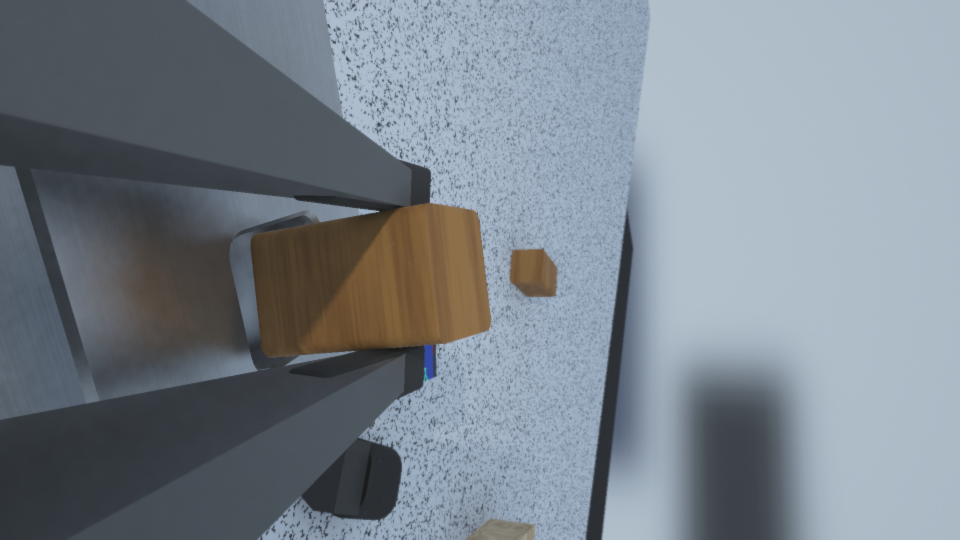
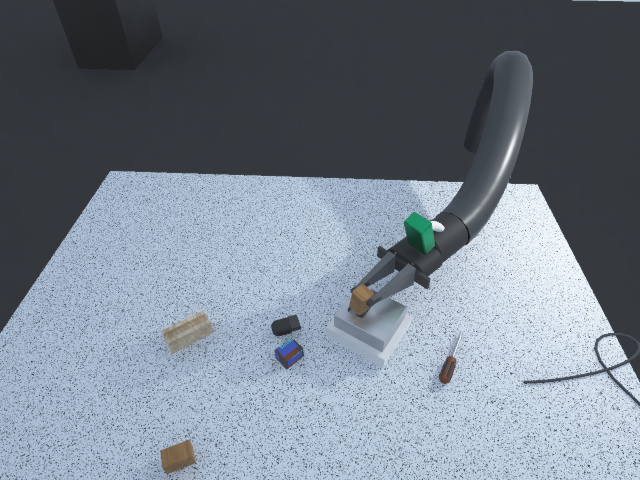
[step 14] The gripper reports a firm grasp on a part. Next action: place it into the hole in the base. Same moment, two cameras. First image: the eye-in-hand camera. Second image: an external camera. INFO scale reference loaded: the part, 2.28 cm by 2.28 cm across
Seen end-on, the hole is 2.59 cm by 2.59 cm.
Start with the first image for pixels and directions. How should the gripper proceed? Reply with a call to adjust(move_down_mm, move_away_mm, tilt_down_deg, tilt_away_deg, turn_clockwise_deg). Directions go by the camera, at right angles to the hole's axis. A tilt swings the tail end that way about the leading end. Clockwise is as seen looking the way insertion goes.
adjust(-0.8, 1.0, 6, 2, -15)
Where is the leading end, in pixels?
(297, 292)
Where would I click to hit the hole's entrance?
(289, 288)
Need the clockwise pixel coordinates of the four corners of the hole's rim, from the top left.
(229, 240), (315, 211), (337, 326), (259, 376)
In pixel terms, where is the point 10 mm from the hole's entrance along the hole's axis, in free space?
(332, 288)
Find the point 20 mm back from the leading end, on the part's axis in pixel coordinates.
(385, 281)
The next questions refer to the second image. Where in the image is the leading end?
(359, 306)
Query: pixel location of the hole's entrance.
(358, 308)
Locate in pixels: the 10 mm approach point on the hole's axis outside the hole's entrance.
(359, 304)
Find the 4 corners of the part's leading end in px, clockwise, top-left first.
(348, 305), (359, 297), (369, 307), (359, 315)
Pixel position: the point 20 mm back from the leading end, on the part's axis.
(361, 298)
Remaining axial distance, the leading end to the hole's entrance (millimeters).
2.6 mm
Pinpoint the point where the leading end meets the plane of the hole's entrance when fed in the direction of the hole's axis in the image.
(359, 307)
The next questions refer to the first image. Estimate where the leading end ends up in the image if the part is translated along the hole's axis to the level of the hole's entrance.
(286, 292)
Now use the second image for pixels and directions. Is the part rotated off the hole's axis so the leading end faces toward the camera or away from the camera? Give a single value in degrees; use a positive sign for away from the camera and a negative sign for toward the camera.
+3
